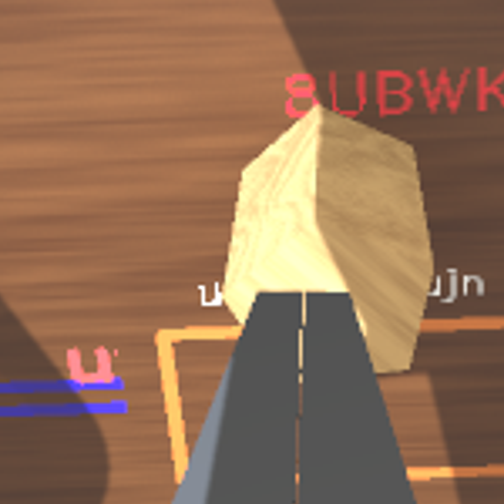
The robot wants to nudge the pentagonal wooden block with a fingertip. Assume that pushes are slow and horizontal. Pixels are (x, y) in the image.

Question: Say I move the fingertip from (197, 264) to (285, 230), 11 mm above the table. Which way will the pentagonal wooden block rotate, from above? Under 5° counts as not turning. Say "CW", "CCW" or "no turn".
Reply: no turn
